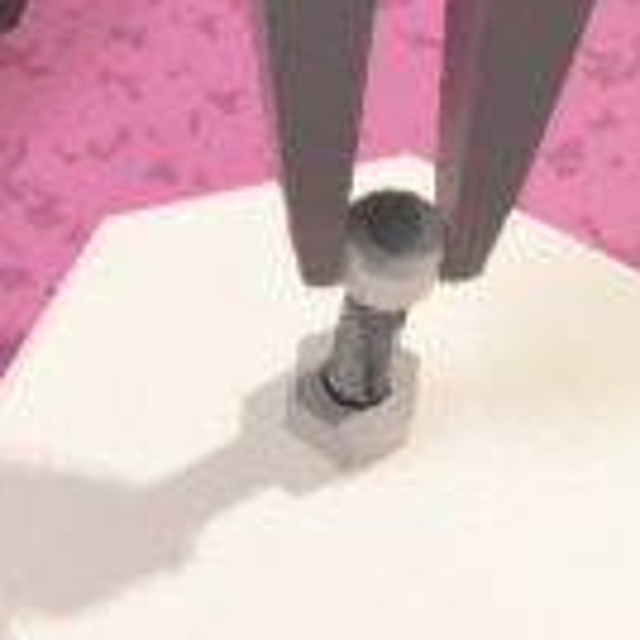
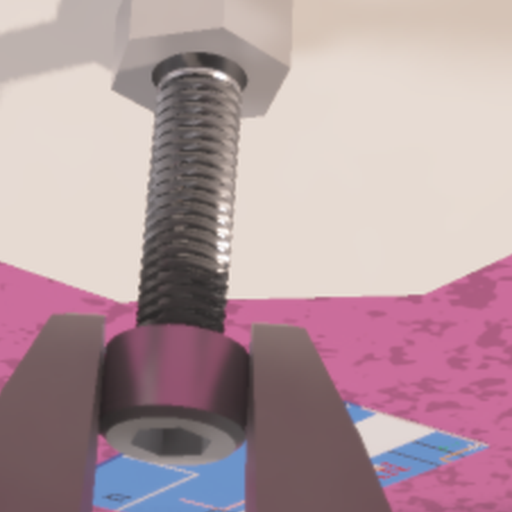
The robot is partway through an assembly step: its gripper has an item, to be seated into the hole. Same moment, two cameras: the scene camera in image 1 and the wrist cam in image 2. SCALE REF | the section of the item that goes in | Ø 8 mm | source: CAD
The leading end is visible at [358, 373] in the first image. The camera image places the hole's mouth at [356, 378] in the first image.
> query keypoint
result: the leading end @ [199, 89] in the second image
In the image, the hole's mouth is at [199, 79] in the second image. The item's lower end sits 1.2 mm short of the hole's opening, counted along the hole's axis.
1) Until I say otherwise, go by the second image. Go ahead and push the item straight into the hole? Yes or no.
Yes. It's lined up and straight, so push it straight in.
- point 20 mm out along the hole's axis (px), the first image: [382, 301]
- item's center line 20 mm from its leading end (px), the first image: [379, 292]
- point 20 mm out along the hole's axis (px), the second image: [189, 275]
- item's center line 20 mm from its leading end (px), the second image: [183, 284]
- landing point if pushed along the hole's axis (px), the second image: [200, 79]
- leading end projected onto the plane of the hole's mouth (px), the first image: [357, 377]
